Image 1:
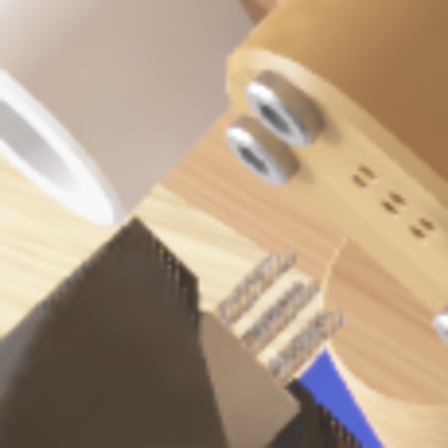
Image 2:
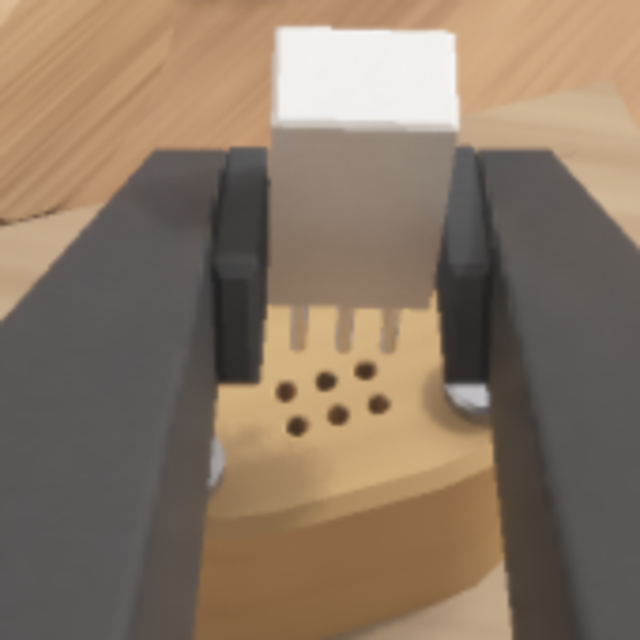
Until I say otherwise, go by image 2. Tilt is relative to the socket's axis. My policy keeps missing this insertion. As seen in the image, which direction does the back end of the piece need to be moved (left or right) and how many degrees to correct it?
Left, 3 degrees

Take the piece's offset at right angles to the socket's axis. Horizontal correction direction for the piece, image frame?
left

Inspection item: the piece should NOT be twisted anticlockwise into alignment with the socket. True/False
False

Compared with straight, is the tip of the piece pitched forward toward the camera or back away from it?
The tip is pitched back away from the camera.
